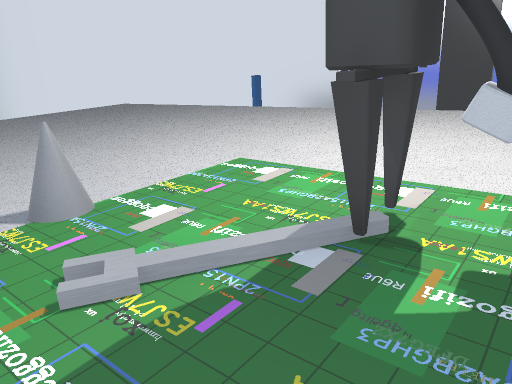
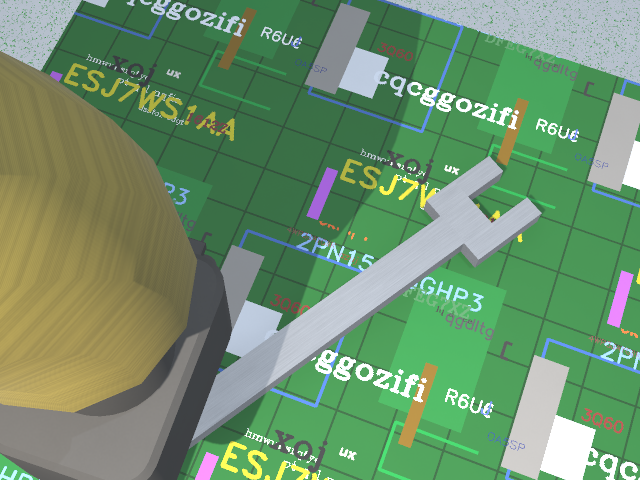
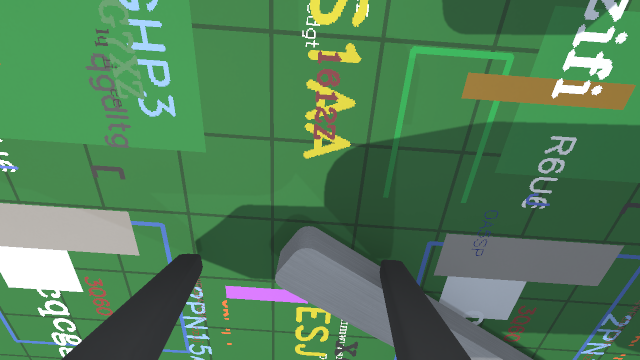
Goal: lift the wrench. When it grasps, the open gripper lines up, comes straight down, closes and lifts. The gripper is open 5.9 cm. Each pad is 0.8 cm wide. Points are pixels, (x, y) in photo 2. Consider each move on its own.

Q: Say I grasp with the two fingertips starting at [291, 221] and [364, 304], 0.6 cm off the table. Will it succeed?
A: No.

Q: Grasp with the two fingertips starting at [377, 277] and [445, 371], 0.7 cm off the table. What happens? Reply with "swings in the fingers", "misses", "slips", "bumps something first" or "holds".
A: bumps something first

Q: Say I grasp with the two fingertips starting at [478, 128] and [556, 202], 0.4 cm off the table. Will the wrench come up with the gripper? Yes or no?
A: No
